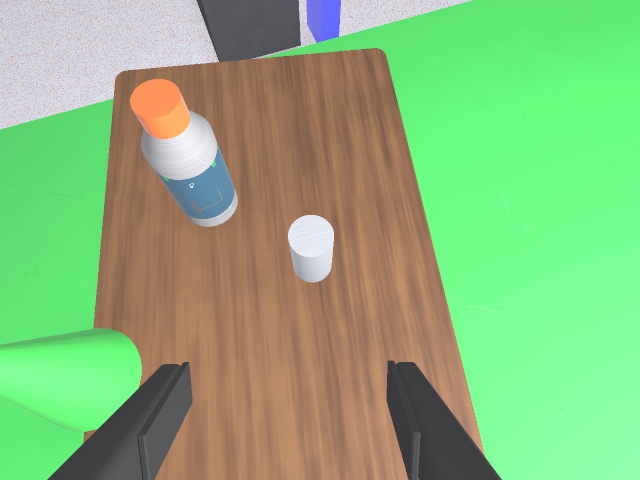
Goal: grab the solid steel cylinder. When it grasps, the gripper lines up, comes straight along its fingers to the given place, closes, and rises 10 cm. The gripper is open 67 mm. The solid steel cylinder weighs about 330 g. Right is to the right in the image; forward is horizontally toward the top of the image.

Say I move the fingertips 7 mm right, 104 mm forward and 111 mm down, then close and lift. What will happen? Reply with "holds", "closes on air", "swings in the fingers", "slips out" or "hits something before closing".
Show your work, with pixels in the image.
Open fingertips: (265, 231) and (362, 231)
Their height above the table: 48 mm
Way in: clear.
The fingers overlap it by 18 mm from their tips.
Width at the pads: 30 mm
Once gripped, the pads press on it head-on.
Weight: about 330 g
Center of mass: (311, 251)
The pads can hold that.
Answer: holds

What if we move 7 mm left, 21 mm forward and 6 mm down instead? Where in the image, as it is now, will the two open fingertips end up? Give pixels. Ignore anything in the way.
(185, 323) and (362, 321)

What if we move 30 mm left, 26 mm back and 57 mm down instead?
(155, 449) and (304, 448)
